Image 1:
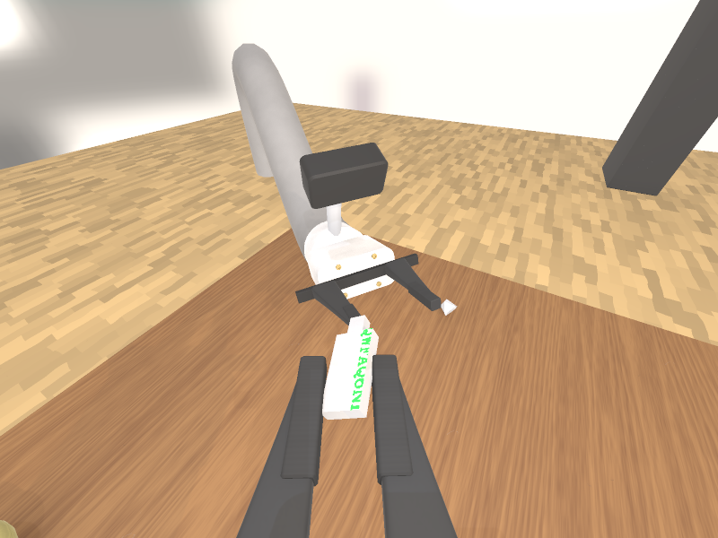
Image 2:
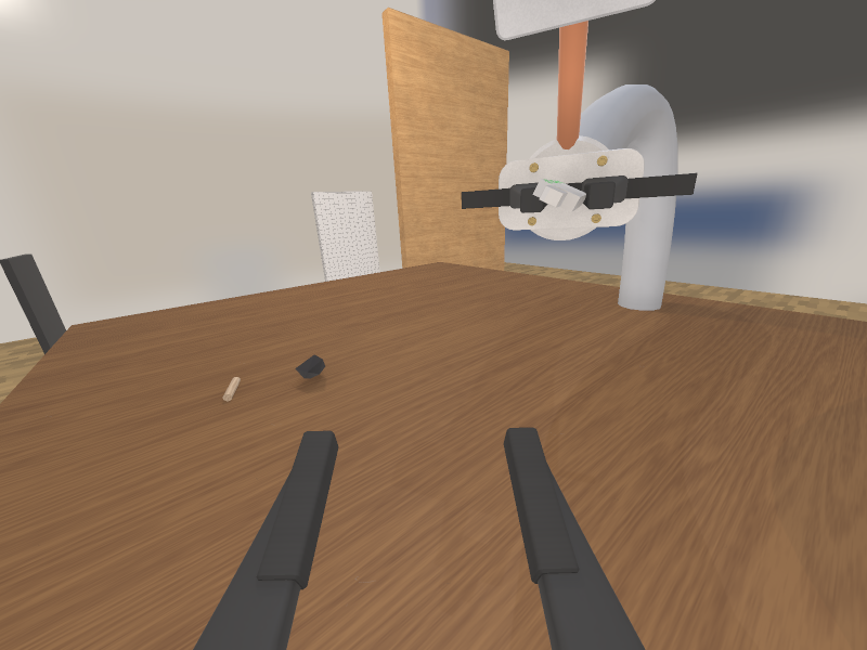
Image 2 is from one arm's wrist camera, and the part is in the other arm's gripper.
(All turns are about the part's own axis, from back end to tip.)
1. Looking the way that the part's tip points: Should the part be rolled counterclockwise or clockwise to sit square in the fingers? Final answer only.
Clockwise
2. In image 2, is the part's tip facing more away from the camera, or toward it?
Toward
